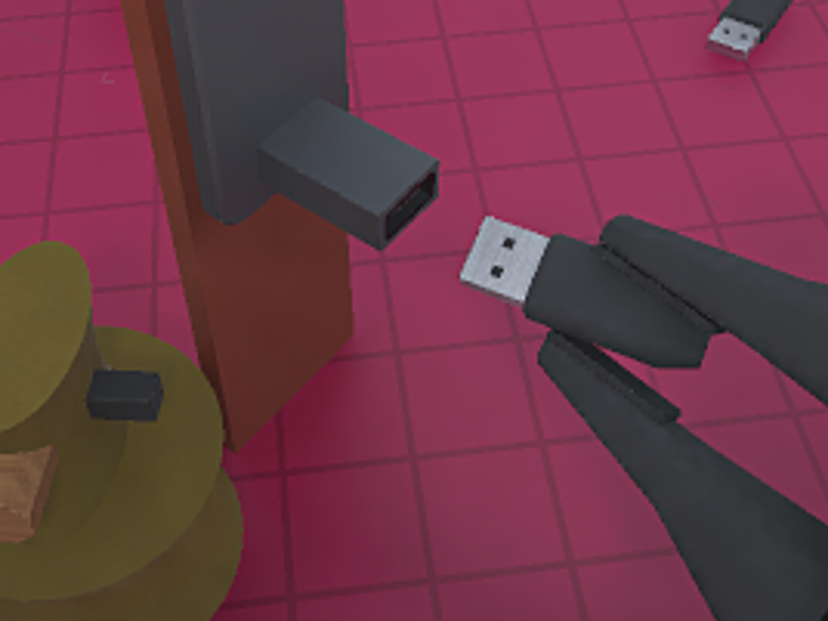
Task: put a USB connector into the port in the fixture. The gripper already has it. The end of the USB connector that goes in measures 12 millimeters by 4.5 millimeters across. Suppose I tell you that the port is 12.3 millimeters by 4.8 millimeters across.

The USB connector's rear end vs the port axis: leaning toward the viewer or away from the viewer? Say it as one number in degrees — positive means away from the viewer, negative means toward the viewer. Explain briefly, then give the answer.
If it were straight, the USB connector would be seen about 69° from end-on
It's seen about 76° from end-on
Its rear end leans 76 - 69 = 7° away from the viewer, so its tip points toward the viewer
Answer: 7
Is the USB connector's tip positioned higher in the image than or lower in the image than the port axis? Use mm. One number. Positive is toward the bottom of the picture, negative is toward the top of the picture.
1.4
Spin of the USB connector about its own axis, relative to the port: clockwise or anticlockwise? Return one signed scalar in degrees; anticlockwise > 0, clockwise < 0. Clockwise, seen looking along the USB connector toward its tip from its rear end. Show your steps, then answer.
Across its tip, its midline runs from (459, 281) to (486, 219)
Matched to the port, that would run from (458, 274) to (487, 226)
So it's rolled about 24° anticlockwise
Answer: 24
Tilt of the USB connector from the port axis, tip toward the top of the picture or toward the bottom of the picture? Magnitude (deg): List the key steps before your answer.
Tip at (473, 250)
30 mm back along its center line: (642, 312)
If it were straight, that would be at (627, 336)
The difference has a component of 28.2 px toward the top of the picture
At about 6.21 px/mm, that's 28.2 / 6.21 = 4.5 mm
Its rear end leans asin(4.5 / 30) = 9° that way, so its tip points toward the bottom of the picture
Answer: 9° down
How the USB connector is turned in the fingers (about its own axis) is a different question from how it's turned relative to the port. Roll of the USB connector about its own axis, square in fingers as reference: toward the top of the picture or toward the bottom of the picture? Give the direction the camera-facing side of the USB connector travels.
up
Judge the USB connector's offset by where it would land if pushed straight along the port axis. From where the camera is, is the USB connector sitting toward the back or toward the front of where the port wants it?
back
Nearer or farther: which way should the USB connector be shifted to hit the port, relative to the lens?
Nearer
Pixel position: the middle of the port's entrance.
(409, 205)
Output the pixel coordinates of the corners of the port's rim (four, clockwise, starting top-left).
(387, 217), (431, 175), (431, 194), (388, 236)
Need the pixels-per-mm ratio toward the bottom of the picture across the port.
5.8
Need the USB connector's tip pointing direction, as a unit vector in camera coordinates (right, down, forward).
[-0.89, -0.31, 0.32]
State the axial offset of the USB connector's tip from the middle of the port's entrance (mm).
12.3
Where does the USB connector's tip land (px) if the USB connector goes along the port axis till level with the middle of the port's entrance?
(415, 218)
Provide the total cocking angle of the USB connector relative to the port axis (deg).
11
